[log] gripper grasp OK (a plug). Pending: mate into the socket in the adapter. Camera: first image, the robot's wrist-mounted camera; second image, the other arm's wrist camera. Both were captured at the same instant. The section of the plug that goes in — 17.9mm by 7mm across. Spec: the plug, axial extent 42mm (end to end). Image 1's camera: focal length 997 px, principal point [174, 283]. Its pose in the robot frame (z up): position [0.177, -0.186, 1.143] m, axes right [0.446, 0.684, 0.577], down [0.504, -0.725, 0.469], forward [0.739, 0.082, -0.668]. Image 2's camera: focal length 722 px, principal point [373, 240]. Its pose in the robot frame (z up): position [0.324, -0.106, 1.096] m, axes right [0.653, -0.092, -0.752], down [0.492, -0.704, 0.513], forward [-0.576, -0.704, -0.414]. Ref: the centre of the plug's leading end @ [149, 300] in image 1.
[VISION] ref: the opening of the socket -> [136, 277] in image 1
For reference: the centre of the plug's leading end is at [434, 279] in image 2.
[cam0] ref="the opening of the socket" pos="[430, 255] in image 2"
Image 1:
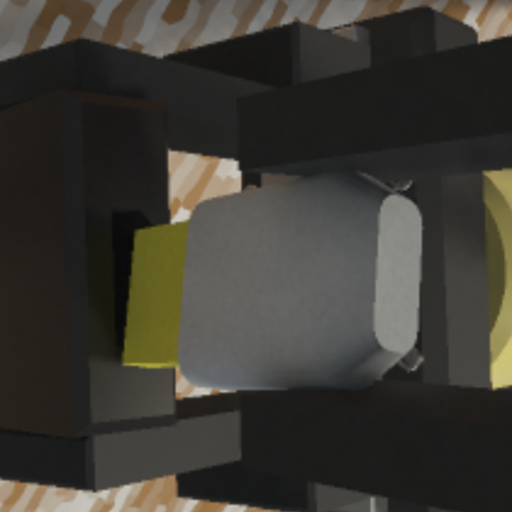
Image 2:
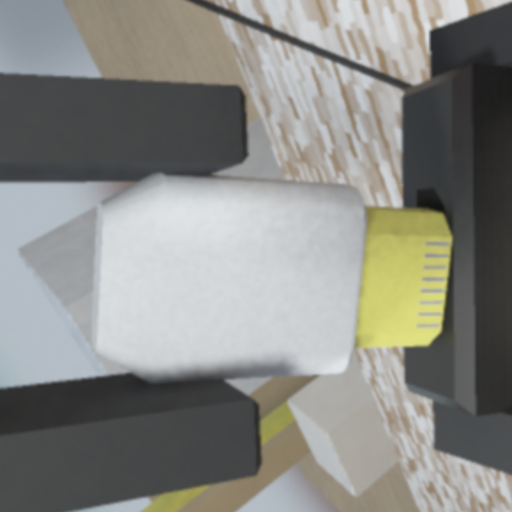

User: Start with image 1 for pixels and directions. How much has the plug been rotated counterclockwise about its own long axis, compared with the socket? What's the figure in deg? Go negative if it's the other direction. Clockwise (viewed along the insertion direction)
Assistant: -10

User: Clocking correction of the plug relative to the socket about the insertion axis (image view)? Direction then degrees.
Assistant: CCW 10 deg

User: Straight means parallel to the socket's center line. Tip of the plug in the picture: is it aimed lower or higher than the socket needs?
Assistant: lower

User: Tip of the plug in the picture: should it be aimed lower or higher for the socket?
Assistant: higher

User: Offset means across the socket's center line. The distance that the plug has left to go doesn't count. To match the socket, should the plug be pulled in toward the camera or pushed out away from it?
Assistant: Pulled in

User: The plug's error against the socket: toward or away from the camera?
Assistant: Away
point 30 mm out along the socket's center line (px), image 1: [296, 265]
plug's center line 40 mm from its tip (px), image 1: [380, 275]
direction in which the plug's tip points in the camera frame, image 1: [-0.62, 0.08, 0.78]
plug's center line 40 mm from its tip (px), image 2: [120, 277]
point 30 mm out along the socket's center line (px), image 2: [211, 259]
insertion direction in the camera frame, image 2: [0.90, -0.01, 0.44]
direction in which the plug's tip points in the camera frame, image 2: [0.90, 0.03, 0.44]
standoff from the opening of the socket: 0.5 mm
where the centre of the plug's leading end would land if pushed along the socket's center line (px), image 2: [437, 278]
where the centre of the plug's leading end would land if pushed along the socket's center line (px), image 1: [146, 301]

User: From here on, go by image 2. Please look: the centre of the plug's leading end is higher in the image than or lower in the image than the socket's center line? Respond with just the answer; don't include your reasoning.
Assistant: lower

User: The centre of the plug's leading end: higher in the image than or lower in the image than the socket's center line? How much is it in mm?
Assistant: lower, 3.2 mm
